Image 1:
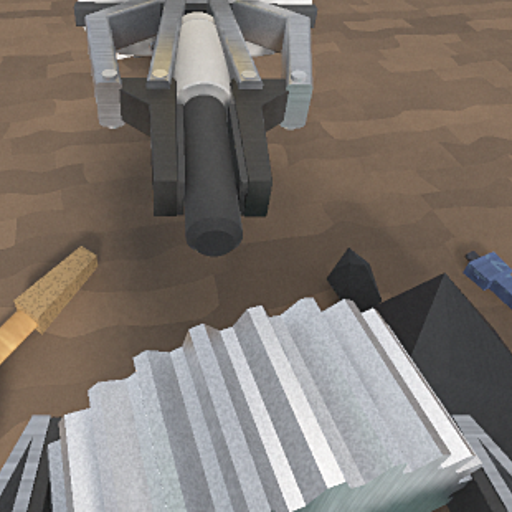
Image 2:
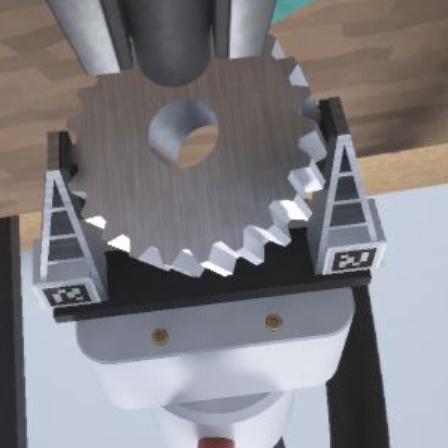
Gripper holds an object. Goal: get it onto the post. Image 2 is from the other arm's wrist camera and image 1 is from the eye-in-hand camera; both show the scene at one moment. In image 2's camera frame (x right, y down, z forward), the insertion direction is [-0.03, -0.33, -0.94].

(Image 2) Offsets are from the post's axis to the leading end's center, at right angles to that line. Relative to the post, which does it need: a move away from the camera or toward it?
away
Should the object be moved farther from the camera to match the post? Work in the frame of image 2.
Yes
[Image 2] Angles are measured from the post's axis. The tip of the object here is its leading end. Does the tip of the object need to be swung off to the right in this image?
Yes.
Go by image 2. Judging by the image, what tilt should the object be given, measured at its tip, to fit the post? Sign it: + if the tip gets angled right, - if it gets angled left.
16°
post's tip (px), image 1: (214, 243)
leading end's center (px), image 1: (229, 409)
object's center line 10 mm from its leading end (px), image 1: (254, 479)
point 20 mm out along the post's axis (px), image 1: (222, 328)
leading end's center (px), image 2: (182, 132)
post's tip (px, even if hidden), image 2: (174, 57)
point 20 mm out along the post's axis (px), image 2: (179, 101)
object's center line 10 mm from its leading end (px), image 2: (196, 145)
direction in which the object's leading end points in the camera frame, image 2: [-0.30, -0.28, -0.91]
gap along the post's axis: 34.8 mm
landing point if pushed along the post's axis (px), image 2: (174, 63)
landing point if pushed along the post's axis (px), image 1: (214, 240)
